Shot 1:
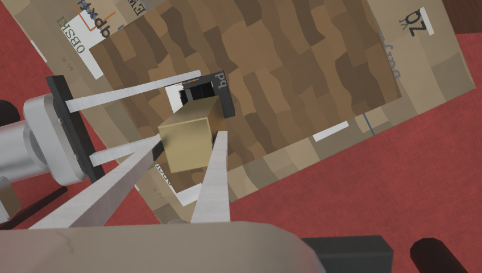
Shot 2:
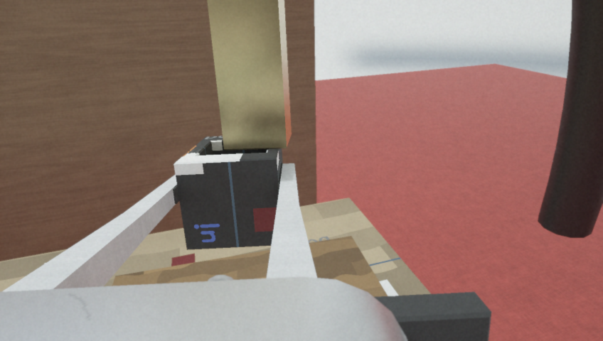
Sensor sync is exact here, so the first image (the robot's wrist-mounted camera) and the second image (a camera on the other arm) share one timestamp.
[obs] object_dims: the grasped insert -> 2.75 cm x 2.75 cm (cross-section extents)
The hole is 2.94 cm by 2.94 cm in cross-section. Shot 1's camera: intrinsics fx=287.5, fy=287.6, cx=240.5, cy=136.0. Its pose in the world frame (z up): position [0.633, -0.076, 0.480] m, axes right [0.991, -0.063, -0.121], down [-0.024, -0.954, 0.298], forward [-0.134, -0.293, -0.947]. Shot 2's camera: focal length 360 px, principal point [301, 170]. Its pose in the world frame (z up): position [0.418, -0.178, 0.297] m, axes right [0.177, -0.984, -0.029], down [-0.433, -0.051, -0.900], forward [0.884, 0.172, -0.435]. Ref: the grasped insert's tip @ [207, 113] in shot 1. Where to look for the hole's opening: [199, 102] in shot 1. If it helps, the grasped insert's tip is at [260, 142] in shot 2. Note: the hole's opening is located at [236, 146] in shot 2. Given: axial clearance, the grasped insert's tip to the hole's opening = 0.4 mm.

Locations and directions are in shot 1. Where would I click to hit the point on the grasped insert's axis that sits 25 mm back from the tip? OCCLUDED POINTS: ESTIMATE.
[204, 118]
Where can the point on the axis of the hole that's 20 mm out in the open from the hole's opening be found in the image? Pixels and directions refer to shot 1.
[197, 106]
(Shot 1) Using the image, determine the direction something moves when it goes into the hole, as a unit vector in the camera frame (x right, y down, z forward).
[-0.03, -0.25, 0.97]
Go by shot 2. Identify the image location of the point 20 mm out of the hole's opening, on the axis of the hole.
[232, 102]
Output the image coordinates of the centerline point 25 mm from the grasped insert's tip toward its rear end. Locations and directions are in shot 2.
[255, 88]
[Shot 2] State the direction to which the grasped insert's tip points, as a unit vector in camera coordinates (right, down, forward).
[0.04, 0.95, 0.30]
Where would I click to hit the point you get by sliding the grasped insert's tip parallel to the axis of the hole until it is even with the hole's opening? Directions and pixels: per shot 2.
[260, 143]
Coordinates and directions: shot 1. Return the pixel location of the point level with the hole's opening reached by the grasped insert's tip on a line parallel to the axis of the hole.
[207, 113]
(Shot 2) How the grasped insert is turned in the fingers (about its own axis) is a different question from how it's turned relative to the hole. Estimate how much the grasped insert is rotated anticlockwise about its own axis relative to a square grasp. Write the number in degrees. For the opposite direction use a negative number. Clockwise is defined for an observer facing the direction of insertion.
9.3
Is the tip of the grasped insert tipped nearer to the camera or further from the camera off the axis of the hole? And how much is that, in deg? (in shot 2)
further, 0.9 deg
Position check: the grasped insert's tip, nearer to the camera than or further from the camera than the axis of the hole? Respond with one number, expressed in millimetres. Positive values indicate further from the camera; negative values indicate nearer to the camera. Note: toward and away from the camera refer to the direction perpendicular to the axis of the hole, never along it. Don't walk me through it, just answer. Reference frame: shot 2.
2.3
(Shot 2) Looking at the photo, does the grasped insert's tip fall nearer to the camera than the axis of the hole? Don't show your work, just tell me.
no
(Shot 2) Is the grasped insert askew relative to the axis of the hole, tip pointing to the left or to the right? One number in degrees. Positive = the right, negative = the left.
0.2
